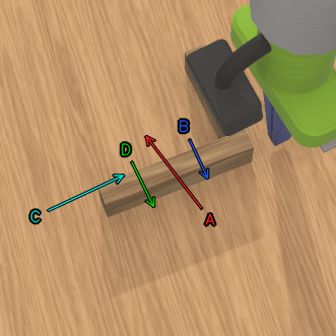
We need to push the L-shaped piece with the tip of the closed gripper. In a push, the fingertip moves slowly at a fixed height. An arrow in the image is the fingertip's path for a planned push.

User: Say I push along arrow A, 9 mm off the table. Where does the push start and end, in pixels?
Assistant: From (201, 208) to (146, 136)

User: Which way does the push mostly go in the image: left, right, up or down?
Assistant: up

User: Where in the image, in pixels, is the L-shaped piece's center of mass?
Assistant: (191, 142)

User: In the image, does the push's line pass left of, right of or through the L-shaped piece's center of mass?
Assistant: Left of it

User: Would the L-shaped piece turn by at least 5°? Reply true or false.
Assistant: true
